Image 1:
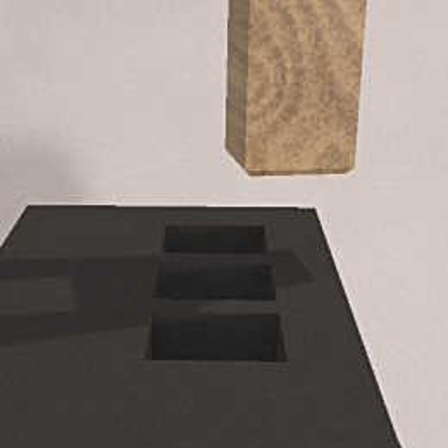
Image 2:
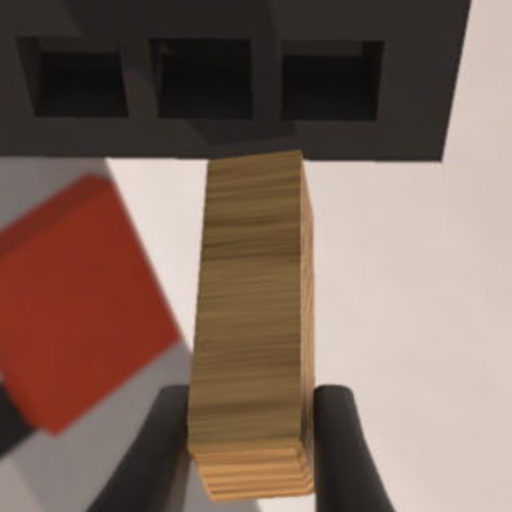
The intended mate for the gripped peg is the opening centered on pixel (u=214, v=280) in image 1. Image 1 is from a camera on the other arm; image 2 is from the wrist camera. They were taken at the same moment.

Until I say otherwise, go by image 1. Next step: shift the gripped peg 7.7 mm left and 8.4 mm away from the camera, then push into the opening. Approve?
No. That move goes the wrong way. Turn the gripped peg 9 degrees clockwise, as seen from its back end. Move the gripped peg 7.7 mm left and 8.4 mm toward the camera. Then slide it straight in.

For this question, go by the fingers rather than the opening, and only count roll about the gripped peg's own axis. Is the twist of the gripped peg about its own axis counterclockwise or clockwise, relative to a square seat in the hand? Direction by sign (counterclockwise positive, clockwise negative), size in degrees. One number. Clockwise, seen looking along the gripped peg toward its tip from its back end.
8

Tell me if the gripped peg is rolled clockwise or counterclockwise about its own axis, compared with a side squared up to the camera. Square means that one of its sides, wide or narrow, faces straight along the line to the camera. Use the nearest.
Counterclockwise
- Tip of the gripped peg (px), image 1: (286, 165)
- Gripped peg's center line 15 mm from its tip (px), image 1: (293, 25)
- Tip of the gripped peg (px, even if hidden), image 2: (262, 185)
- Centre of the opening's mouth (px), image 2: (202, 80)
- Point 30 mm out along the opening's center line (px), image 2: (188, 249)
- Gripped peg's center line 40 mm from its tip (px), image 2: (253, 442)
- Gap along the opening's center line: 11.3 mm
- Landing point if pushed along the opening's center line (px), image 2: (264, 128)
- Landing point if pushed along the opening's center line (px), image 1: (282, 260)
